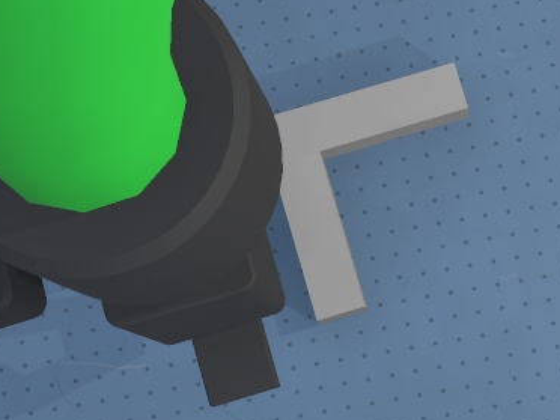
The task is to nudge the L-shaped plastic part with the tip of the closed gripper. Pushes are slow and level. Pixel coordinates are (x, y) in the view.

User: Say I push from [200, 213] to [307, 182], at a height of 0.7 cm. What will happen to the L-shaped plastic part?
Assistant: It slides along with almost no turn.
